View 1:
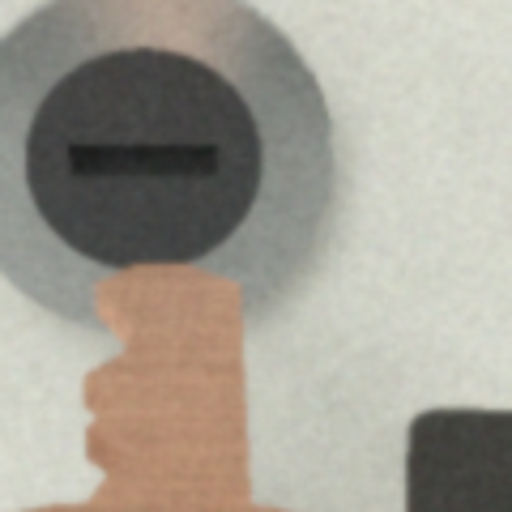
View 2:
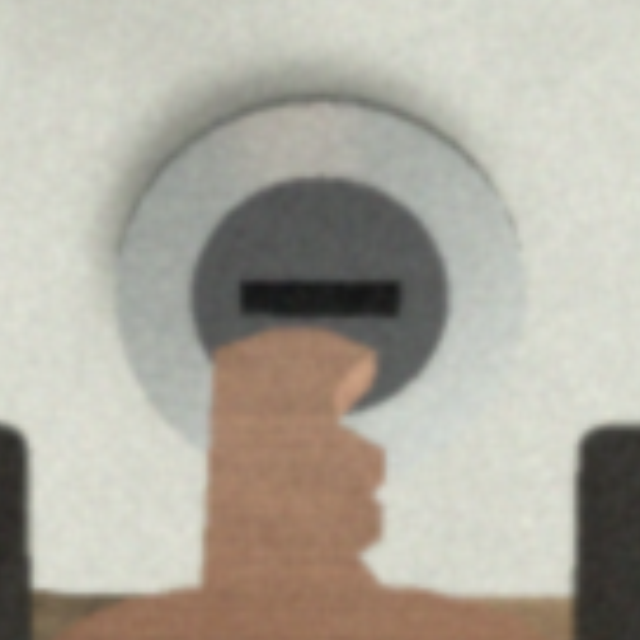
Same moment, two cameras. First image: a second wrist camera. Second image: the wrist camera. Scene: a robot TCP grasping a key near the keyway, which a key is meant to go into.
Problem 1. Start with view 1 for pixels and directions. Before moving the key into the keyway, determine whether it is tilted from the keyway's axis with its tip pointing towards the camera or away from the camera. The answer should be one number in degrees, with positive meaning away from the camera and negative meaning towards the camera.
0
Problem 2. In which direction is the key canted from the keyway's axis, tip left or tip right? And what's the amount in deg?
0 deg
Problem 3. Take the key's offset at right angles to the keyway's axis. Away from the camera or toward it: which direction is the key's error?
Away from the camera.
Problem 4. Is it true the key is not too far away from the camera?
No
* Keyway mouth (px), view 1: (143, 160)
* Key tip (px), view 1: (162, 278)
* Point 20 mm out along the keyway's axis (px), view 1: (141, 284)
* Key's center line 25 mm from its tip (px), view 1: (160, 469)
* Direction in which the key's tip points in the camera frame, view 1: [0.01, -0.27, 0.96]
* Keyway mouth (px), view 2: (320, 298)
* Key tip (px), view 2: (299, 345)
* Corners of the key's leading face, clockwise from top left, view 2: (274, 329), (324, 329), (324, 361), (274, 361)
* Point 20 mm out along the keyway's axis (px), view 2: (321, 438)
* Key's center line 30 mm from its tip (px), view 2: (300, 598)
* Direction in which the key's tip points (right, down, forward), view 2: [0.00, -0.24, 0.97]
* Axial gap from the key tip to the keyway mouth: 1.3 cm
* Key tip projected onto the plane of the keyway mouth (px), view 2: (299, 258)
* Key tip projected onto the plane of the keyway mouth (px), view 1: (162, 196)
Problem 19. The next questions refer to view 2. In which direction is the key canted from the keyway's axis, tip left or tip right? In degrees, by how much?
0 deg
